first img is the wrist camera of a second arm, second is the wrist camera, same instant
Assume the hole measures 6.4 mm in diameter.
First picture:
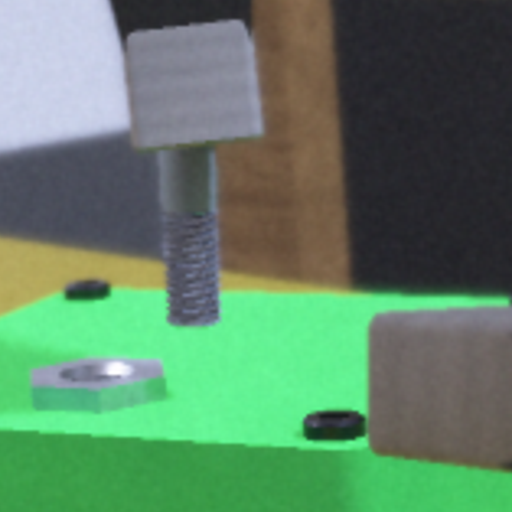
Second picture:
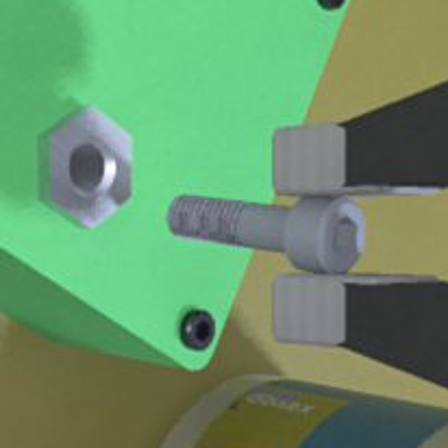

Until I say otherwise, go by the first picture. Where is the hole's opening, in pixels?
[96, 372]

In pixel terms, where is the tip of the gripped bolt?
[194, 321]

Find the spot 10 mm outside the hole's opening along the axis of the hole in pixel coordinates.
[88, 281]

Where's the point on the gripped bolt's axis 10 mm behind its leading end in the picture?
[190, 228]

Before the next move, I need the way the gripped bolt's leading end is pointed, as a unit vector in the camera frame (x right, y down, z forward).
[0.07, 0.98, 0.18]

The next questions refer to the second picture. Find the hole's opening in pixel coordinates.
[92, 167]

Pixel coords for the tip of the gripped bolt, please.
[180, 215]

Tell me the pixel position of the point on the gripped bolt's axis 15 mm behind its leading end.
[270, 227]

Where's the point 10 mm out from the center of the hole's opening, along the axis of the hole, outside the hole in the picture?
[144, 168]

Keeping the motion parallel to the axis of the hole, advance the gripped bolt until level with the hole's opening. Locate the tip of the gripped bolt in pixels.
[149, 214]

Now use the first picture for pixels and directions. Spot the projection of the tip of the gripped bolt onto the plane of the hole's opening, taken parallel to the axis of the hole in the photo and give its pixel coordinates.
[198, 378]

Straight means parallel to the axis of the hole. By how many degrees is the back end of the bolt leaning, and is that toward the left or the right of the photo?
1.9°, toward the right.

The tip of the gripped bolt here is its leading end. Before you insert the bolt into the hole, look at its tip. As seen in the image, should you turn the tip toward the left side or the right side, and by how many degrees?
The right side, 1.9 degrees

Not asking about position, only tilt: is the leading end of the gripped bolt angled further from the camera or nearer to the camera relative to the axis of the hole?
further

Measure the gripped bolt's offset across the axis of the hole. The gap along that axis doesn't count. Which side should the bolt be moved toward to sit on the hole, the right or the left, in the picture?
left

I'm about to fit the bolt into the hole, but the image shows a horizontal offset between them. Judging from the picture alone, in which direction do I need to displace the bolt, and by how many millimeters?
Left, 10.7 mm.

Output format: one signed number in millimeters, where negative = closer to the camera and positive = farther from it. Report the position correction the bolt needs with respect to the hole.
6.2

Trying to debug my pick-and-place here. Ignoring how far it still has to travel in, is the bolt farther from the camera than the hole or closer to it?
Closer
